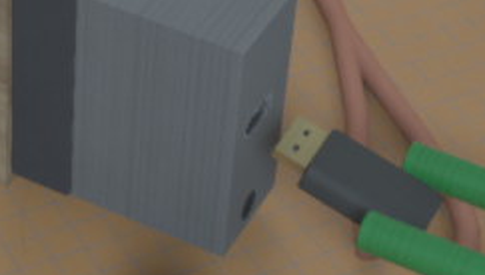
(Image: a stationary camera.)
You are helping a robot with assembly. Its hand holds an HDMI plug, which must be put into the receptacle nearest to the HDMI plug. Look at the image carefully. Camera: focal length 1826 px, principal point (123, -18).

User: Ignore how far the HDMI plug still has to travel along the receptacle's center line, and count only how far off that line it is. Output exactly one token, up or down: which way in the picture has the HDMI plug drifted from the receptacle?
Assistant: down

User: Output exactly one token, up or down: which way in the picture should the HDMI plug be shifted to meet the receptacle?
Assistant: up

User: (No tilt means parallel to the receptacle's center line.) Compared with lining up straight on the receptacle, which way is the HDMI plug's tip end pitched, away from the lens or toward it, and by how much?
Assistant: Toward the lens, 11°

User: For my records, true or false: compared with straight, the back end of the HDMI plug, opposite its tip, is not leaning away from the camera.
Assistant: False

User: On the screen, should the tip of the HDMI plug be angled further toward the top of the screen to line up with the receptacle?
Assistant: No
